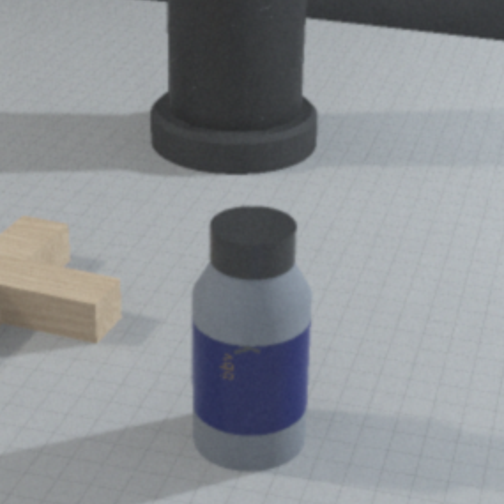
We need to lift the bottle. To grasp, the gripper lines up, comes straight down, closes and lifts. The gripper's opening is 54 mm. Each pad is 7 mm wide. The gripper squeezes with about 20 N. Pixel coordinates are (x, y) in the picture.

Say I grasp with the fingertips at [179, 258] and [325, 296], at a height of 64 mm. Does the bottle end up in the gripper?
Yes.
